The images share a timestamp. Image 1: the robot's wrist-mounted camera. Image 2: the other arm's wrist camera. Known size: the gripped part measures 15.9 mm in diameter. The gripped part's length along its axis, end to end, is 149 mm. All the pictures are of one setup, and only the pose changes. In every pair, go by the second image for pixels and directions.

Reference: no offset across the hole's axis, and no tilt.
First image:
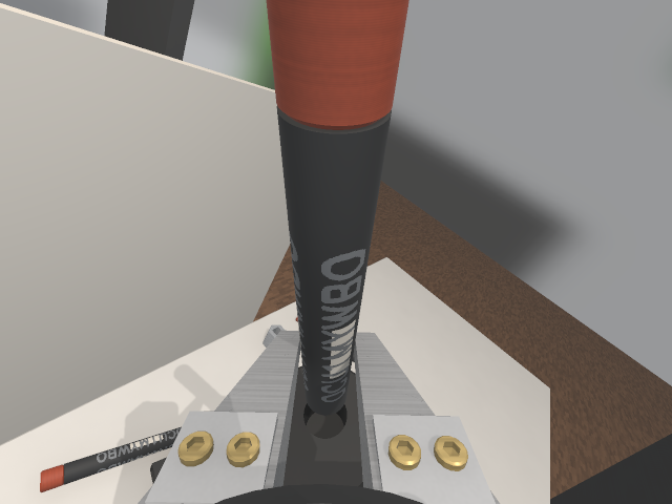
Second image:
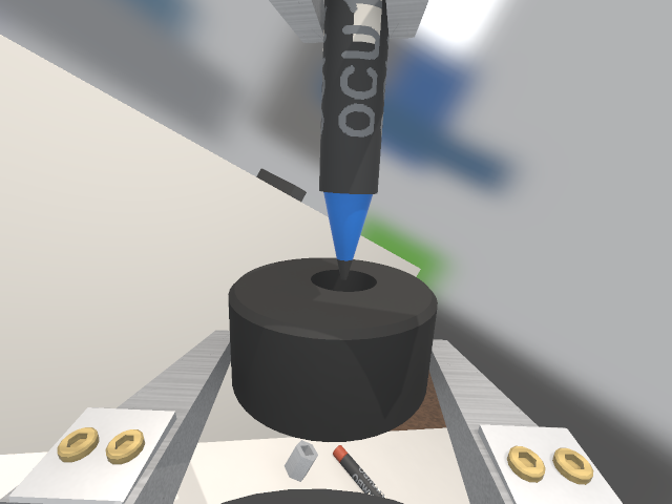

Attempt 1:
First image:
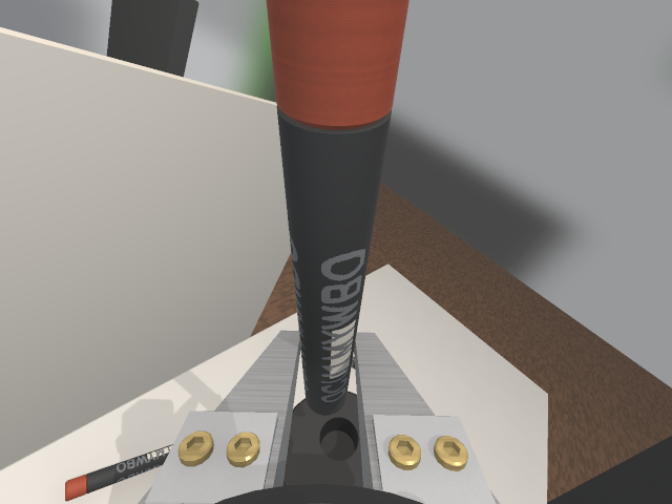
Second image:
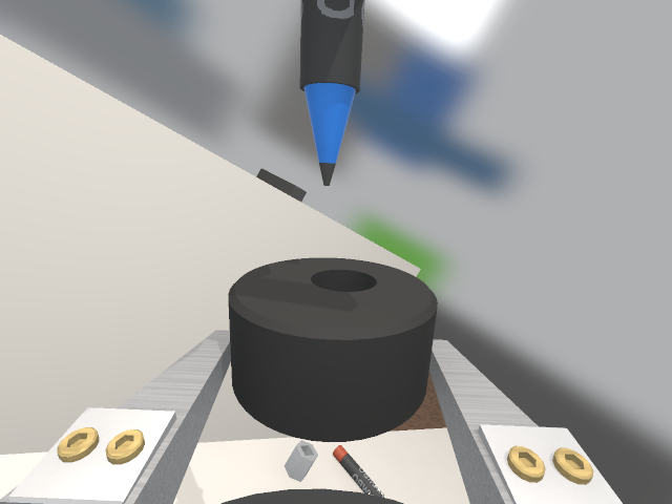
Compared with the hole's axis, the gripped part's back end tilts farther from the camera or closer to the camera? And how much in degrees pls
0°
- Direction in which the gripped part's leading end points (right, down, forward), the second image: [-0.04, 0.97, 0.25]
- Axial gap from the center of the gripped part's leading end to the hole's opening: 0.0264 m

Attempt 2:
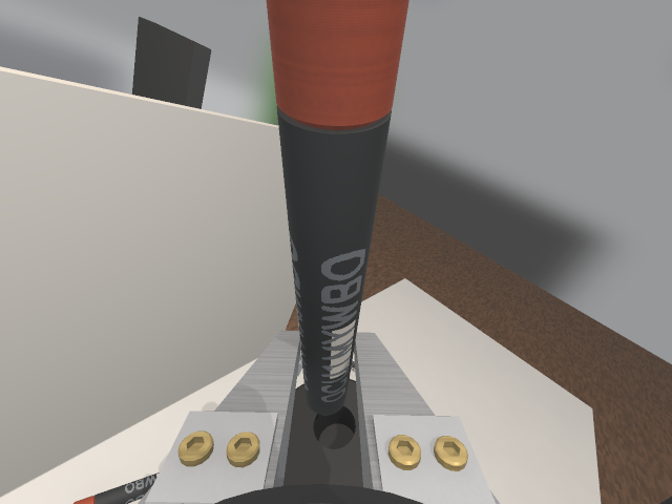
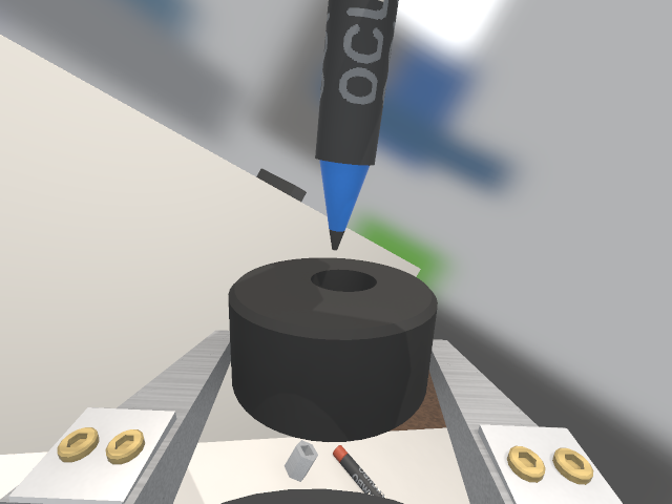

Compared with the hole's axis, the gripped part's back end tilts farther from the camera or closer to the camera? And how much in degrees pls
6° closer
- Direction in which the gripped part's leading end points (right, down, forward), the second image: [-0.11, 0.93, 0.34]
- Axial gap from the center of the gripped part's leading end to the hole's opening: 0.0083 m

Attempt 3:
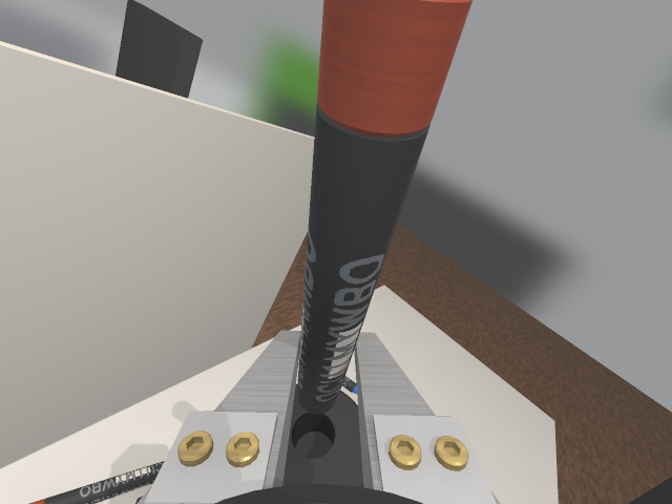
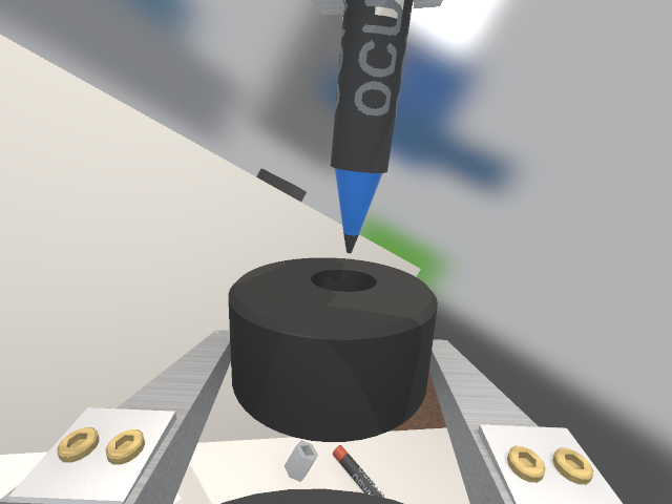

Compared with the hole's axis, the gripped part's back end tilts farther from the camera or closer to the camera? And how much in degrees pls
7° closer
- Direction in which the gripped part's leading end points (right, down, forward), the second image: [-0.09, 0.93, 0.36]
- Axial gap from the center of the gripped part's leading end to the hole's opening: 0.0066 m

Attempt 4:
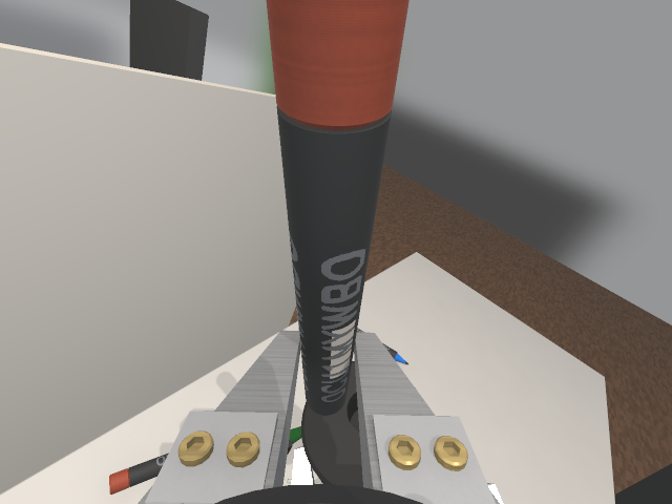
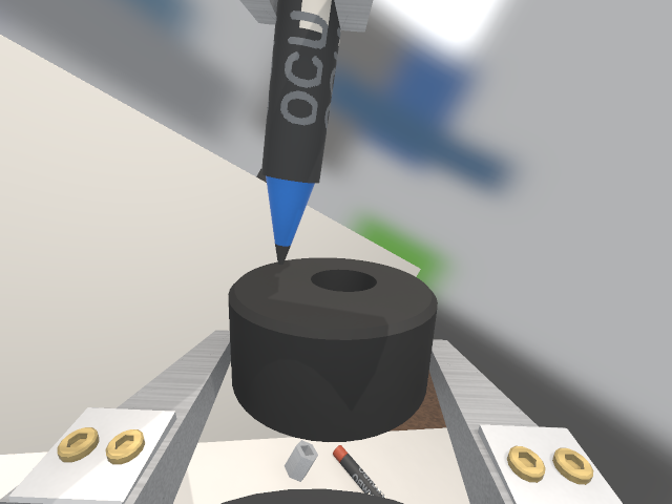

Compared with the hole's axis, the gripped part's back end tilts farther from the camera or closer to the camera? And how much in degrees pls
2° closer
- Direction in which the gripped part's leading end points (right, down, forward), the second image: [-0.16, 0.95, 0.27]
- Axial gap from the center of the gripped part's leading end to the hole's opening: 0.0032 m
